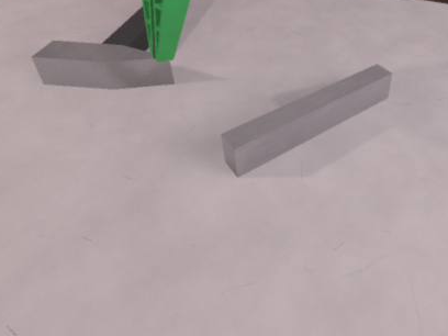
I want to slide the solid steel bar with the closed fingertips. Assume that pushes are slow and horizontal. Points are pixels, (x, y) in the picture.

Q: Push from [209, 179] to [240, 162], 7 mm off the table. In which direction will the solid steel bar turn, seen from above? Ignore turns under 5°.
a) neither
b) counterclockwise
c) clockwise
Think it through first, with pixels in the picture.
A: In the picture, it goes mostly right.
The center of mass is at [316, 113]. Projected to the push's height, it's at [316, 120].
The push's line passes through the center of mass.
Pushing right, through the center of mass, slides it with almost no turn.
Answer: a
